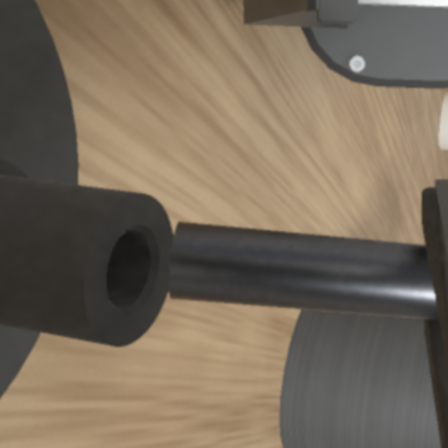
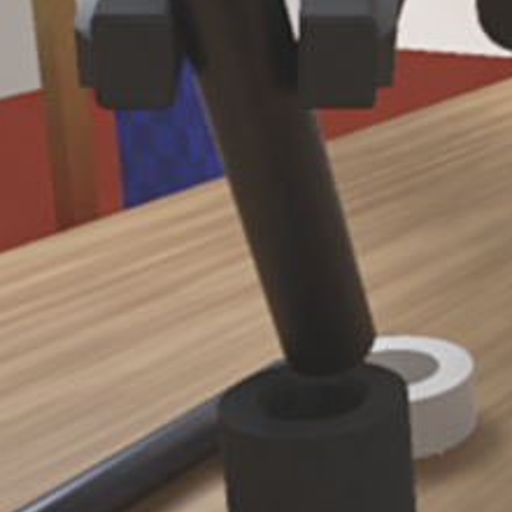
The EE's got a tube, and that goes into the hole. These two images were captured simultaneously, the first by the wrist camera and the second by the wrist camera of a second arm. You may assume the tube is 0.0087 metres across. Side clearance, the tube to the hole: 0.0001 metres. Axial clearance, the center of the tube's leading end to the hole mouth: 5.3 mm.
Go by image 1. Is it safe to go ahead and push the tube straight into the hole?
Not yet. Tilt the tube's rear end 4° toward the bottom of the picture and 22° nearer to the camera, pivoting on its leading end. Shift the tube 2 mm toward the bottom of the picture and 1 mm further from the camera. Then guide it straight in.
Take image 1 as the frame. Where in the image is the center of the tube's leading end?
(175, 260)
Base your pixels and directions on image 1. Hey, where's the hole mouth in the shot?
(134, 269)
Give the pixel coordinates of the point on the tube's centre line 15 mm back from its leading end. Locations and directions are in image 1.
(308, 271)
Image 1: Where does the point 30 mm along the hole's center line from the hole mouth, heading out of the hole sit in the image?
(390, 310)
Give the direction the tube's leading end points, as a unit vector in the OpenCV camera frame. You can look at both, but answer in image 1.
[-0.99, -0.09, -0.14]
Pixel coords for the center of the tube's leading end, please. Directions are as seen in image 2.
(329, 342)
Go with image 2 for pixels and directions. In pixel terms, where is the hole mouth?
(313, 396)
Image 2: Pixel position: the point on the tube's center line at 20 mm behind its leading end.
(278, 168)
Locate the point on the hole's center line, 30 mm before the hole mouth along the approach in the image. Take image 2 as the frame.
(288, 79)
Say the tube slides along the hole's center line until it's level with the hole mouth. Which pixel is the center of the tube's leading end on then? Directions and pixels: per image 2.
(334, 396)
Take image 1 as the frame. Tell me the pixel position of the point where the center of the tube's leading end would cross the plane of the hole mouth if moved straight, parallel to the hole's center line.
(133, 253)
